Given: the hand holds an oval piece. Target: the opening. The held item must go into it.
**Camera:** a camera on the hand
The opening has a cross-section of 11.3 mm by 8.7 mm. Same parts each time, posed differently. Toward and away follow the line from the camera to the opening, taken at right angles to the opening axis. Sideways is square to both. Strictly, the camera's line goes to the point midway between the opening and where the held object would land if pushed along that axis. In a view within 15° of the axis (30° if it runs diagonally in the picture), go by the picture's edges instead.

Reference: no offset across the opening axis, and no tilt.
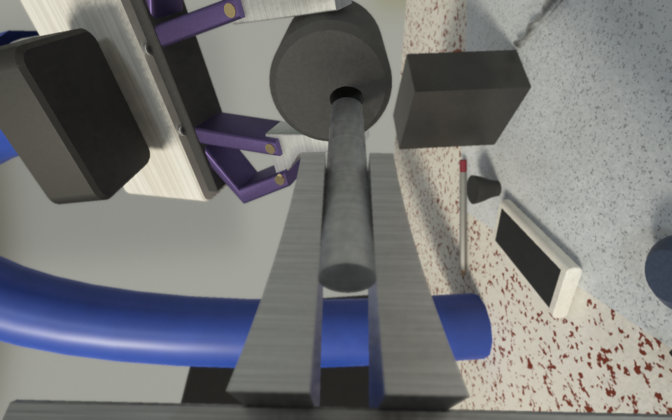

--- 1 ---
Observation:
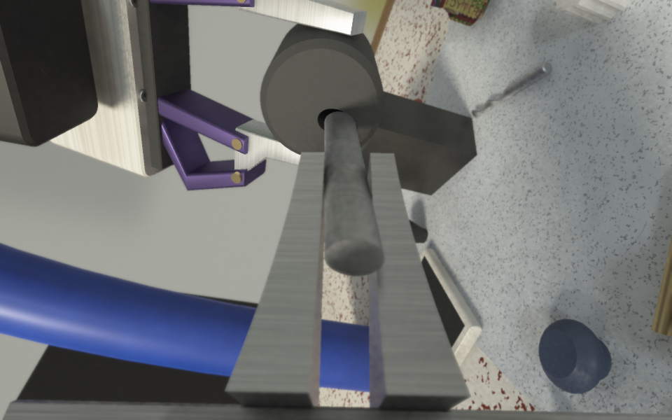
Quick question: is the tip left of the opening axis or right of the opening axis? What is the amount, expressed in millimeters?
right, 1.9 mm

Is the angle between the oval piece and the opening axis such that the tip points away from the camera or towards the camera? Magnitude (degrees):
away, 6°

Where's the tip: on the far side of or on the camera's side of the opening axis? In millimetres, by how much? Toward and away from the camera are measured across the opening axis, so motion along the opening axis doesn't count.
camera's side, 0.7 mm

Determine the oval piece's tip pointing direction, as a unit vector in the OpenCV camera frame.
[-0.03, -0.51, 0.86]

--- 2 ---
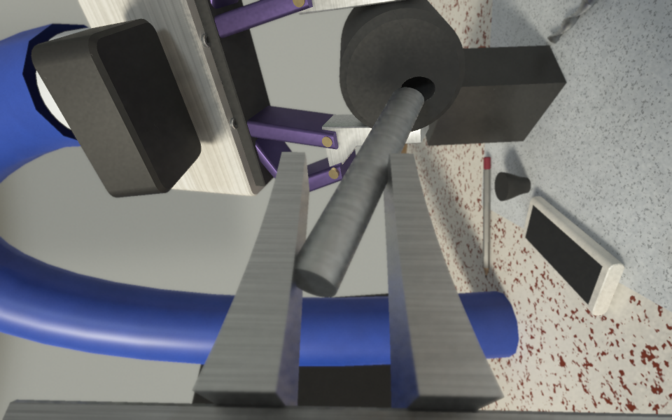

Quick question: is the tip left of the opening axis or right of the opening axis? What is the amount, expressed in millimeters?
left, 3.8 mm

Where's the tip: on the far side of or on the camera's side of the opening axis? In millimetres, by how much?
camera's side, 3.1 mm

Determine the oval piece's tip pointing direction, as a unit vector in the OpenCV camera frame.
[0.37, -0.66, 0.65]

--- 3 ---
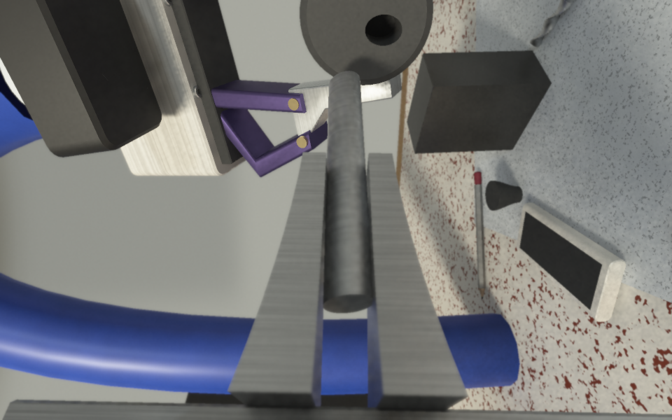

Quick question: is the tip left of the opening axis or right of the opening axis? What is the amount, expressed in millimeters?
left, 11.9 mm

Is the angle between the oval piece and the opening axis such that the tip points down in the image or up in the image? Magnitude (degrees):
up, 20°

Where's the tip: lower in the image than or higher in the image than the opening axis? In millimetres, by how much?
lower, 13.6 mm

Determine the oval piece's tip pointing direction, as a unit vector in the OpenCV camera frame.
[0.00, -0.78, 0.63]

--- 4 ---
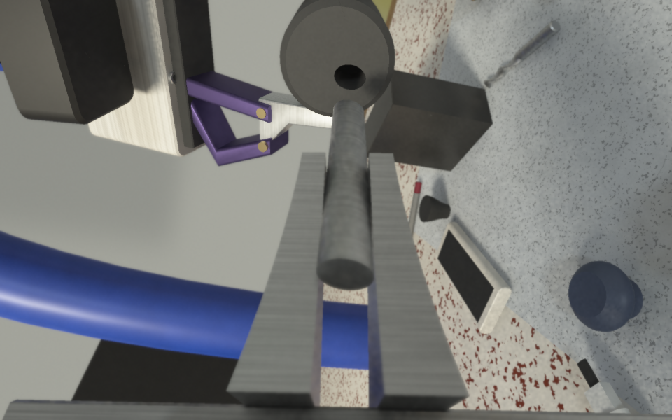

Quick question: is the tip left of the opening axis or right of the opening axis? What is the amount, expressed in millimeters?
left, 1.0 mm

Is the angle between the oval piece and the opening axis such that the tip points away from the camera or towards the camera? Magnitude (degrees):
towards, 1°

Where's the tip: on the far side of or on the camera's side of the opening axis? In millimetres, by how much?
far side, 4.6 mm

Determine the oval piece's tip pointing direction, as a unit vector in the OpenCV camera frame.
[0.04, -0.59, 0.80]

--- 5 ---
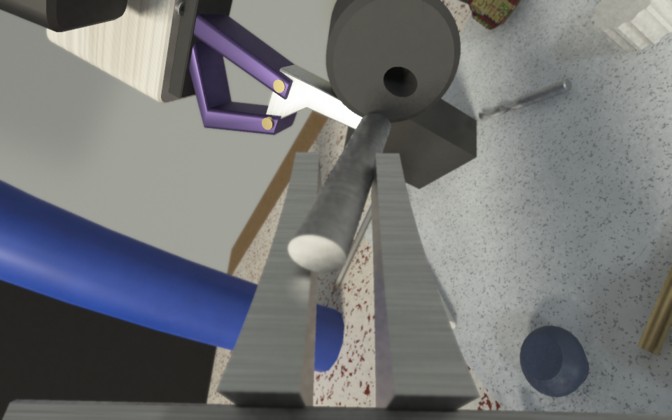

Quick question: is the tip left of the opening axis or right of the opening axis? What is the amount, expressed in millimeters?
left, 10.4 mm

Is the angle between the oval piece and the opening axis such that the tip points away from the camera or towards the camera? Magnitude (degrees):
away, 11°

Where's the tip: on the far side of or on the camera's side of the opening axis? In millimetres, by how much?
far side, 10.3 mm

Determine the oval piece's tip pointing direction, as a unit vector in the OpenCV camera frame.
[0.22, -0.49, 0.84]

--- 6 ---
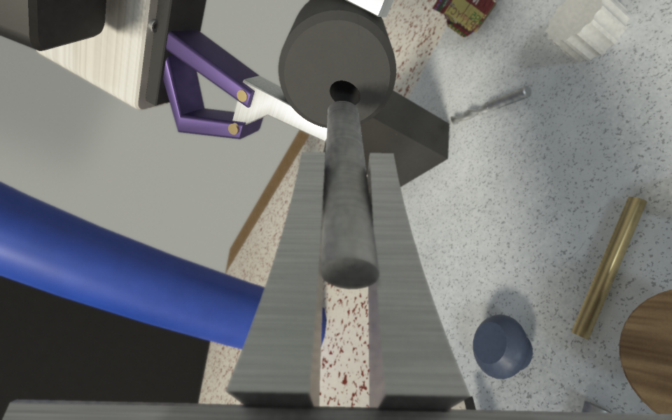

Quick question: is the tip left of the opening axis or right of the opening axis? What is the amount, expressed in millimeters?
left, 0.5 mm

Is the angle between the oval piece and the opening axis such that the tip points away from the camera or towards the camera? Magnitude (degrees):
away, 2°

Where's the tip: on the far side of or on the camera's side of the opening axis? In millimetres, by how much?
far side, 0.1 mm

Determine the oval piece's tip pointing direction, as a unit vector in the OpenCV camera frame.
[0.00, -0.59, 0.81]

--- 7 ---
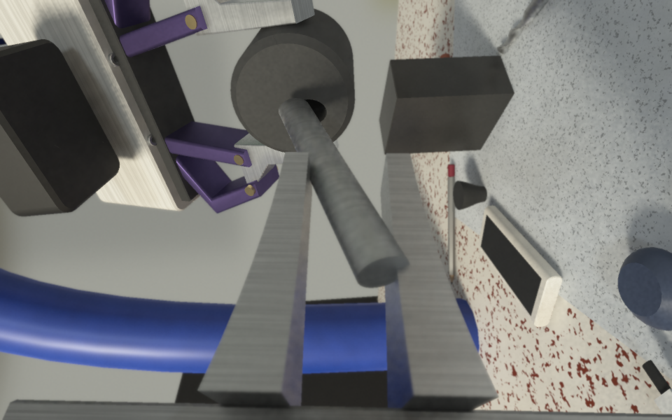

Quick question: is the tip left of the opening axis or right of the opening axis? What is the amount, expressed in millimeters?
left, 4.9 mm

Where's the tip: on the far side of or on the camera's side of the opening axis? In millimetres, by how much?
camera's side, 1.9 mm

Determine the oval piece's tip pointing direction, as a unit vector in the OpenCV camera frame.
[-0.30, -0.59, 0.75]
